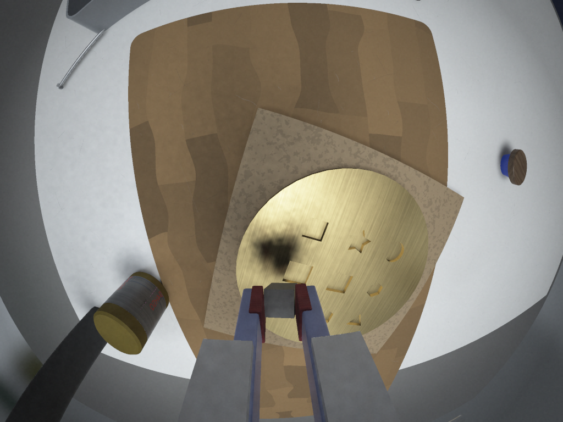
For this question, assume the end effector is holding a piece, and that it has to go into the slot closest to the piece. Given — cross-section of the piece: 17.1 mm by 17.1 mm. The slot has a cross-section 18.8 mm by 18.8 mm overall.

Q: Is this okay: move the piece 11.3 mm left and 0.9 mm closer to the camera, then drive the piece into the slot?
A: No. That move goes the wrong way. Swing the piece's back end 7° right and 26° farther from the camera, pivoting on its leading end. Twist it 20° clockwise, as seen from its back end. Move the piece 11.3 mm right and 0.9 mm closer to the camera. Then guide it straight in.
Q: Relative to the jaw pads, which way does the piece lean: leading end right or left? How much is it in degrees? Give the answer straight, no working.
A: right, 9°
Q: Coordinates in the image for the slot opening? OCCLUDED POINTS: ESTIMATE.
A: (297, 274)
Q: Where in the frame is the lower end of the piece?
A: (284, 295)
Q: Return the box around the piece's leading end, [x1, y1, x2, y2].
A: [271, 282, 297, 307]
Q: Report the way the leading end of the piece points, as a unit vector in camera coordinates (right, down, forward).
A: [0.14, 0.16, 0.98]
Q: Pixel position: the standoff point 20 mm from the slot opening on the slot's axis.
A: (300, 289)
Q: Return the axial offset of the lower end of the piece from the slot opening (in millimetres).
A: 23.3 mm
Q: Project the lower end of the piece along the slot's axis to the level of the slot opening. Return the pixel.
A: (283, 276)
